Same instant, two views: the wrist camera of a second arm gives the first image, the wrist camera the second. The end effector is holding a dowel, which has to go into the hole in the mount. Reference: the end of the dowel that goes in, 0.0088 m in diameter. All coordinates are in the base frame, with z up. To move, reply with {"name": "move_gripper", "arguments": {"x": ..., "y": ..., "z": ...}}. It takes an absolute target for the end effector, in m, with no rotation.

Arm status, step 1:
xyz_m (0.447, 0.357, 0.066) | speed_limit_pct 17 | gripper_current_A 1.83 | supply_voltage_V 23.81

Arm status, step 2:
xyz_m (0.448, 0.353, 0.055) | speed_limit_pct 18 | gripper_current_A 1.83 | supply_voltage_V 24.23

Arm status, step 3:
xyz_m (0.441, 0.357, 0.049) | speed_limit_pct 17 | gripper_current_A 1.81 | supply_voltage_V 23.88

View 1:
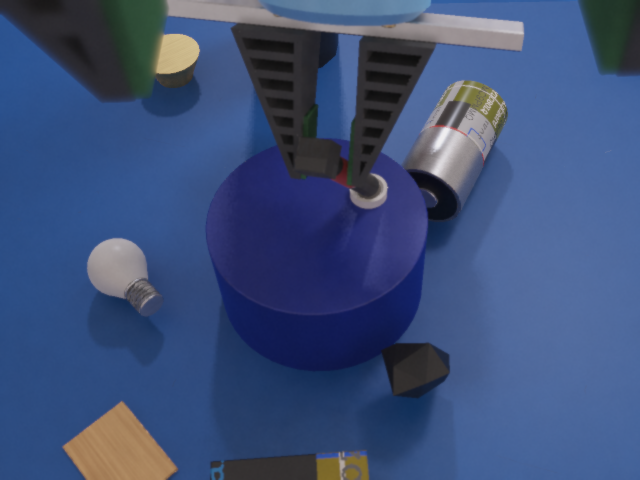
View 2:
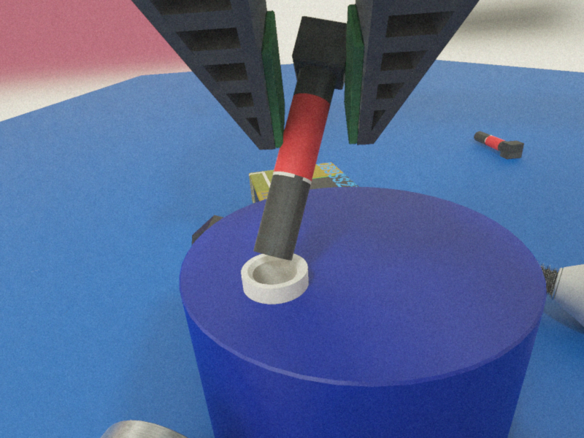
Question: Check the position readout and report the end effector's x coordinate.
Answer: 0.441
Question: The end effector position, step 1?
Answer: (0.447, 0.357, 0.066)
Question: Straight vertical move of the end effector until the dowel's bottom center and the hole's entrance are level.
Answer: {"name": "move_gripper", "arguments": {"x": 0.441, "y": 0.357, "z": 0.046}}
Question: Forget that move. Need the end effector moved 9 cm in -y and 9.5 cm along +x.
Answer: {"name": "move_gripper", "arguments": {"x": 0.536, "y": 0.267, "z": 0.049}}
